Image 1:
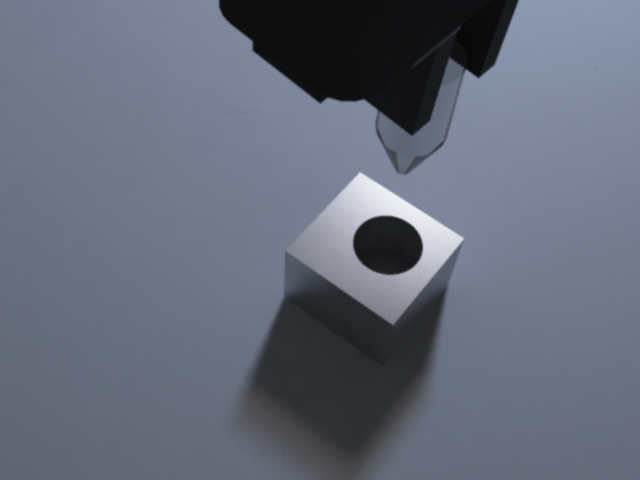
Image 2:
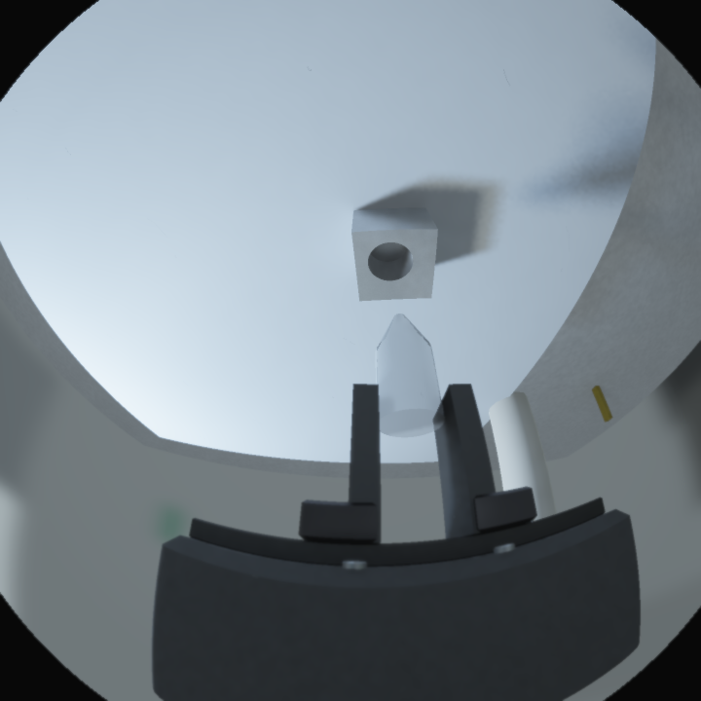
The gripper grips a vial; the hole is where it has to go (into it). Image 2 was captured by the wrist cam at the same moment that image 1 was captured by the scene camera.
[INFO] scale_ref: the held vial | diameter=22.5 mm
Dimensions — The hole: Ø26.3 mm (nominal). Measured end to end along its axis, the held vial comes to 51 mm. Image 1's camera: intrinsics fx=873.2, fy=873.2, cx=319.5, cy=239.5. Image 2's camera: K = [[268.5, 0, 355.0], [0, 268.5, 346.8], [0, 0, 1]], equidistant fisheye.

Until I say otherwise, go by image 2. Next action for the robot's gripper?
It's lined up and straight, so push it straight in.
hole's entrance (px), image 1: (387, 244)
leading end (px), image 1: (402, 167)
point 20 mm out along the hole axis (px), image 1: (394, 214)
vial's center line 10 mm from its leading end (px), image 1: (407, 148)
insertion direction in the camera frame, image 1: [-0.05, 0.54, 0.84]
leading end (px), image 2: (399, 318)
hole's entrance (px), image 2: (390, 262)
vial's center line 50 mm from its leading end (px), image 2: (410, 422)
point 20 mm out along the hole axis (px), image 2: (393, 282)
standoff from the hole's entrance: 4.75 cm
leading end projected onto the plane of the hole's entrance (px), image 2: (391, 262)
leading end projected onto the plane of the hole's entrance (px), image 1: (386, 245)
